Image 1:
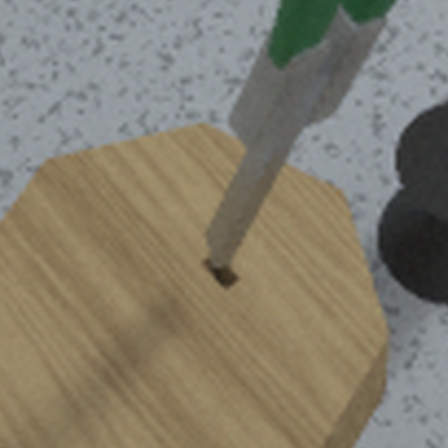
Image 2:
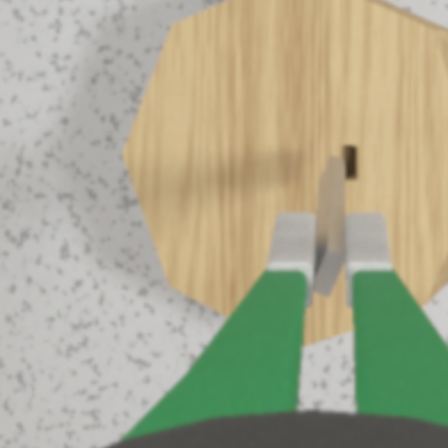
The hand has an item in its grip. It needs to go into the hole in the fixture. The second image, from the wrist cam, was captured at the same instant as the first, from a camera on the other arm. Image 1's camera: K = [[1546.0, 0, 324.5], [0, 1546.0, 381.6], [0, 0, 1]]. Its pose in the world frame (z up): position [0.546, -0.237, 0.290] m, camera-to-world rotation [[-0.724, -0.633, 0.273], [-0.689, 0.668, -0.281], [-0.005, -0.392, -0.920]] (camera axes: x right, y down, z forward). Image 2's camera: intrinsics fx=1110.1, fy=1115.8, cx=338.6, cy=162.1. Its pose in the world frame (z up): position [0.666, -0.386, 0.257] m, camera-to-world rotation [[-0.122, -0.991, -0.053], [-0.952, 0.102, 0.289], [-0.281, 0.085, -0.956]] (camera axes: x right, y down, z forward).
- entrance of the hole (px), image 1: (220, 270)
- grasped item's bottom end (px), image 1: (217, 249)
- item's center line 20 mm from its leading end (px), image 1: (246, 192)
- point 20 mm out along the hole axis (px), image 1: (213, 219)
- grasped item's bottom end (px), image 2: (331, 173)
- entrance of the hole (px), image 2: (349, 162)
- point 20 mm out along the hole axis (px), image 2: (321, 171)
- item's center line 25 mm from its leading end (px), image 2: (330, 208)
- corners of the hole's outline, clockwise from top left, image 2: (341, 144), (358, 145), (357, 181), (340, 180)
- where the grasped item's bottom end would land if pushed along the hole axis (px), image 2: (346, 168)
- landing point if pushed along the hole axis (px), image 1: (221, 277)
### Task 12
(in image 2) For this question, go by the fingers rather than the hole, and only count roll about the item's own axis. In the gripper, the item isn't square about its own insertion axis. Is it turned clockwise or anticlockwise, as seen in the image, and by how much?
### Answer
clockwise, 22.8°
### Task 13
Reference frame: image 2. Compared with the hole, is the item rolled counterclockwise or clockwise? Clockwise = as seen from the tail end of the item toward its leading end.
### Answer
clockwise
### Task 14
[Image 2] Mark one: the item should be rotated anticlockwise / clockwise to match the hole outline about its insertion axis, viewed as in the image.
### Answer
anticlockwise
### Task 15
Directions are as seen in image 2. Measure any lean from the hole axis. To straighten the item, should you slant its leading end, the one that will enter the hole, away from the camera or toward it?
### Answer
toward
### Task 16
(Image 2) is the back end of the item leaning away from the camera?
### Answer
no
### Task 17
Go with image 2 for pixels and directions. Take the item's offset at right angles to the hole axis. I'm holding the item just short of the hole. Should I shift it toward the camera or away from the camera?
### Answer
I should shift it toward the camera.
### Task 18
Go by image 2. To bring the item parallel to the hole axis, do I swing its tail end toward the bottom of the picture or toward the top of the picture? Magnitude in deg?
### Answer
14.0 degrees up
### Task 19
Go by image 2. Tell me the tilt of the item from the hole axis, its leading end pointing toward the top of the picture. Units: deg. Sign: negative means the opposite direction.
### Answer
14.0
